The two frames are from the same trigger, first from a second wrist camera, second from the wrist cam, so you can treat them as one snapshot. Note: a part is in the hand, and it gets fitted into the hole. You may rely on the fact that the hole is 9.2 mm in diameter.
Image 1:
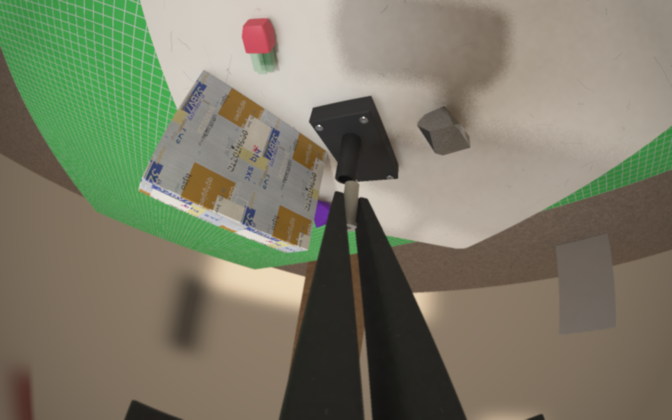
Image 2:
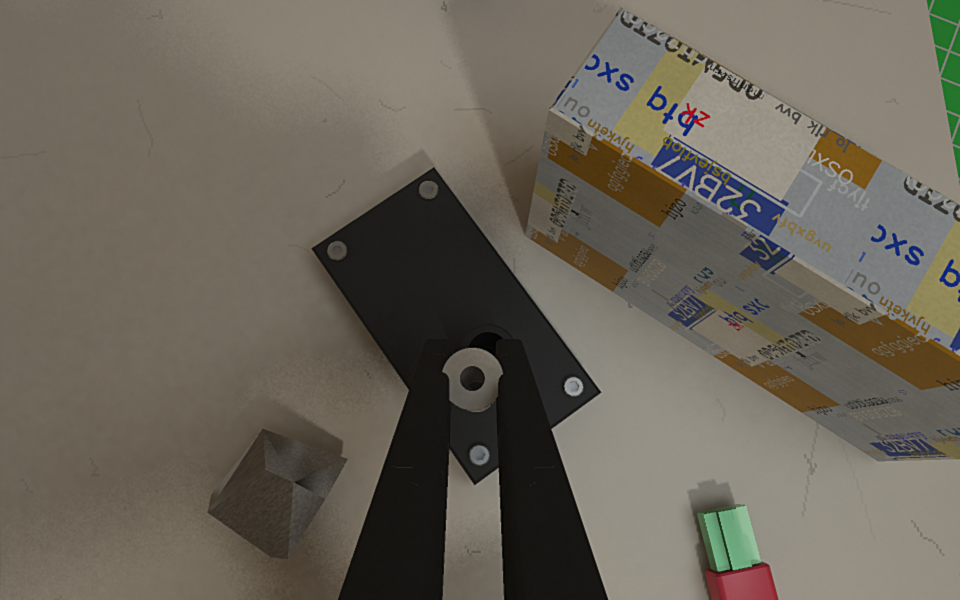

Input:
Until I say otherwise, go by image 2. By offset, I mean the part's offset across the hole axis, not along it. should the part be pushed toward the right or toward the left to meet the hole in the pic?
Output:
toward the right
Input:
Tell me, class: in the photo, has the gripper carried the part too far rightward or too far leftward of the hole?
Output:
It has carried it too far leftward.
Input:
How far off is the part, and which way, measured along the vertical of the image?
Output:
9.9 mm toward the bottom
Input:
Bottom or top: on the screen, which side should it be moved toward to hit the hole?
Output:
top
